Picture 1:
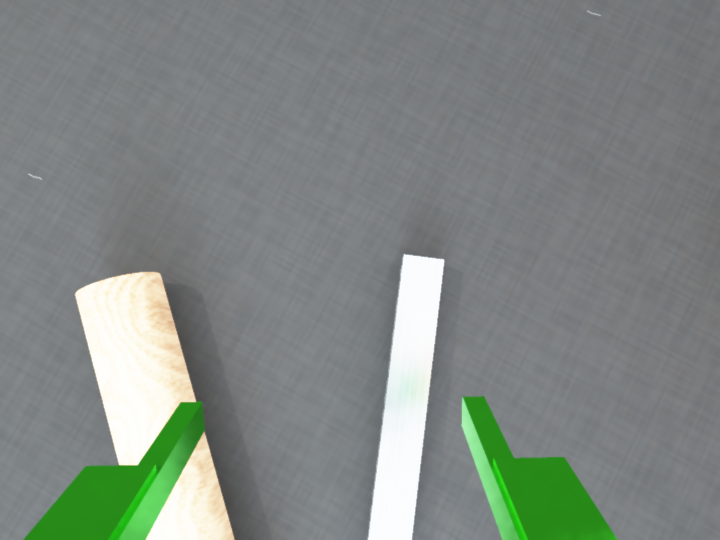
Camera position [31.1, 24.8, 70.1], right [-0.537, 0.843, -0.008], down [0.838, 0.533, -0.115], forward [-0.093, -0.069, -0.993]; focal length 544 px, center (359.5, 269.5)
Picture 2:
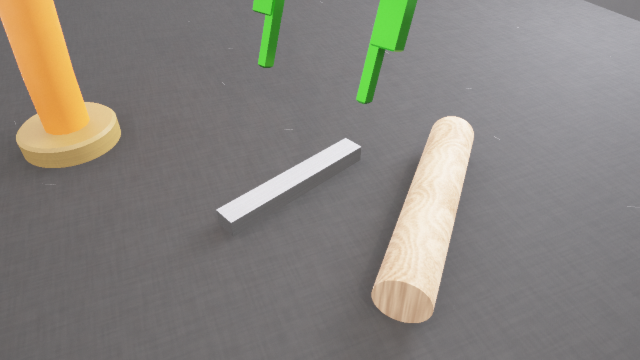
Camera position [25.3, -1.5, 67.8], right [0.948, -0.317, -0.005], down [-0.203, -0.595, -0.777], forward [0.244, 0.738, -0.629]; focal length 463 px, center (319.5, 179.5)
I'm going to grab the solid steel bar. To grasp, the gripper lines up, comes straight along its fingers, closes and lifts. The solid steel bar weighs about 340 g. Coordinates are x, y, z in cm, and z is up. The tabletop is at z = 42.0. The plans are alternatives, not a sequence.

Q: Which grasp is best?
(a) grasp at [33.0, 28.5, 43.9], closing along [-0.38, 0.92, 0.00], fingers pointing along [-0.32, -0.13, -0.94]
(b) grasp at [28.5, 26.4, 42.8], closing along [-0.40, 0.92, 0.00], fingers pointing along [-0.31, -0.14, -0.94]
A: (b)
